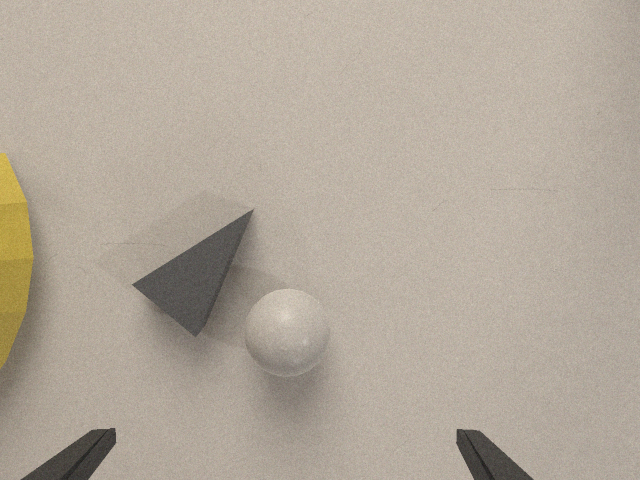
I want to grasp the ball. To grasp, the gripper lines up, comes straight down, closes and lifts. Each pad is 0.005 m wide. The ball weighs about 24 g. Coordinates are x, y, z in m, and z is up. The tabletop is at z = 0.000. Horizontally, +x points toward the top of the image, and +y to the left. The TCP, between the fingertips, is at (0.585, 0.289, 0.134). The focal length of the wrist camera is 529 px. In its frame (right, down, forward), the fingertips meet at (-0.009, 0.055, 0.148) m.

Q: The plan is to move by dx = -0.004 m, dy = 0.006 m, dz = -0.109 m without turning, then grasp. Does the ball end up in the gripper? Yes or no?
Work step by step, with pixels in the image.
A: Open fingertips: (191, 333) and (387, 333)
Their height above the table: 0.025 m
Way in: clear.
The fingers overlap it by 0.017 m from their tips.
Width at the pads: 0.040 m
Once gripped, the pads press on it about 10° from head-on.
Weight: about 24 g
Center of mass: (287, 332), 0.001 m horizontally from the middle of where it's gripped
The pads can hold that.
Answer: Yes
